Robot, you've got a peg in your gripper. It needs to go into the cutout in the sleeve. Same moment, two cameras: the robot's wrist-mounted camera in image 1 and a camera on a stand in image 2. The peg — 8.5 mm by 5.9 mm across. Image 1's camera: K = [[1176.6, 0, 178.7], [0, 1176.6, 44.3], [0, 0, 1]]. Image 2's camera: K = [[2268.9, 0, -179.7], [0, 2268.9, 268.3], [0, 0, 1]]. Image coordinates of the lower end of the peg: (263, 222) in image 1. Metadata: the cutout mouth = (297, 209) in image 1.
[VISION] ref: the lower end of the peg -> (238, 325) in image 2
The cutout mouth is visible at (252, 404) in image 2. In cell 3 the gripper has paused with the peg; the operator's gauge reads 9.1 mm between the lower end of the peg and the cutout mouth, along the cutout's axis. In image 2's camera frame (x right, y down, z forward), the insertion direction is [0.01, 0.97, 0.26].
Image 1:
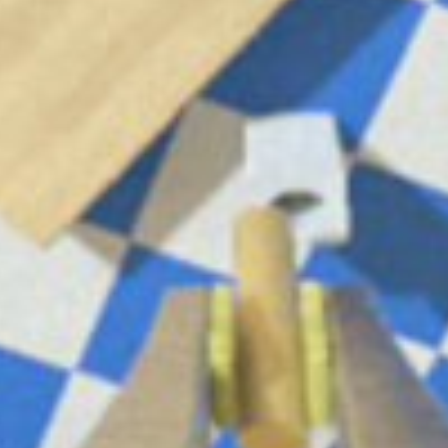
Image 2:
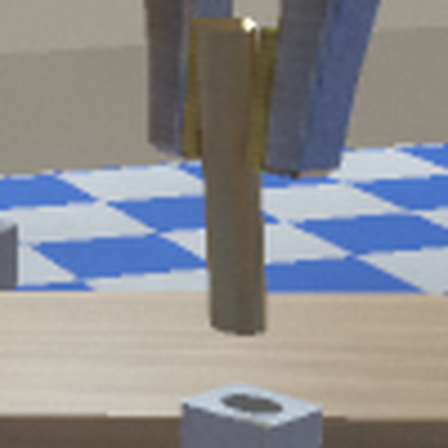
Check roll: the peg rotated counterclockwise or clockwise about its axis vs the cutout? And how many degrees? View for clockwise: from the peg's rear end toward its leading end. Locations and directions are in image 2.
0.0°

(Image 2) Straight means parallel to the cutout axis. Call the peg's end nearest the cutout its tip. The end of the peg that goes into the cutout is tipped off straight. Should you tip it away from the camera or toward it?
toward

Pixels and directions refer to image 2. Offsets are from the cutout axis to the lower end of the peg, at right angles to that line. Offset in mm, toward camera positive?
-5.5 mm

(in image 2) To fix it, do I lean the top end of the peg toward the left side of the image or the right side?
Right side

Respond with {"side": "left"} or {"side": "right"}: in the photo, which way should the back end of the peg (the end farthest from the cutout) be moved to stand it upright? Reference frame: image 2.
{"side": "right"}
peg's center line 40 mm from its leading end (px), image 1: (273, 433)
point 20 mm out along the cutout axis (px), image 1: (304, 280)
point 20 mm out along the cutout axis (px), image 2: (257, 257)
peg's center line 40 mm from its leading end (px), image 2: (225, 33)
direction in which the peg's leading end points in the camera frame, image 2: [0.10, 0.94, 0.34]
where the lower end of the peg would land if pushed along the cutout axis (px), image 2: (235, 390)
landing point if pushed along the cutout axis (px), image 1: (261, 192)
